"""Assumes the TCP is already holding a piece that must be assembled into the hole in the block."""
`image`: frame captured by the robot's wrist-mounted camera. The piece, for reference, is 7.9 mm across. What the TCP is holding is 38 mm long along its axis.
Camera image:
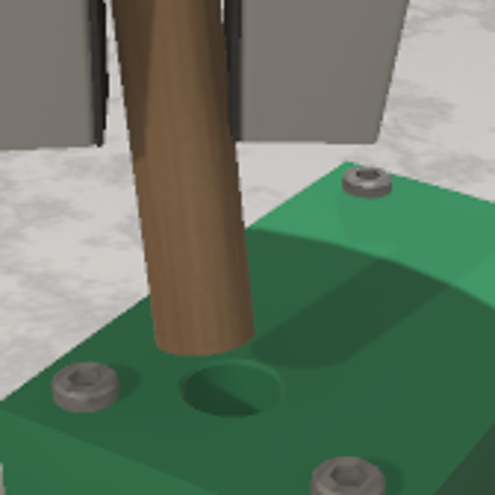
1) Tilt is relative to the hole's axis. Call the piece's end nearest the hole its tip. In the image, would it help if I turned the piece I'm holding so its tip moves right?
No
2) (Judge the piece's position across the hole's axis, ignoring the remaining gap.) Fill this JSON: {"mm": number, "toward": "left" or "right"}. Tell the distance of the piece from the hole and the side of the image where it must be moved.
{"mm": 2.2, "toward": "right"}
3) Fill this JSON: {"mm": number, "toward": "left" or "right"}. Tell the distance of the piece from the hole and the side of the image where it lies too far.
{"mm": 2.2, "toward": "left"}
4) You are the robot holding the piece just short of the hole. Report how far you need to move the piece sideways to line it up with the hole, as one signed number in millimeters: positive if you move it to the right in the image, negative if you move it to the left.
+2.2 mm
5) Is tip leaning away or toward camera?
toward
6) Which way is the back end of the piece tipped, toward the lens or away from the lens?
Away from the lens
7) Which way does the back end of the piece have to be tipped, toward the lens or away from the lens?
Toward the lens
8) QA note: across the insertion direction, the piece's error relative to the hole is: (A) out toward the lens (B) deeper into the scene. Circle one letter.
A
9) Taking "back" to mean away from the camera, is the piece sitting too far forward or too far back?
too far forward
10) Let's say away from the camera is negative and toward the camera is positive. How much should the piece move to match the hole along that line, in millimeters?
-2.6 mm
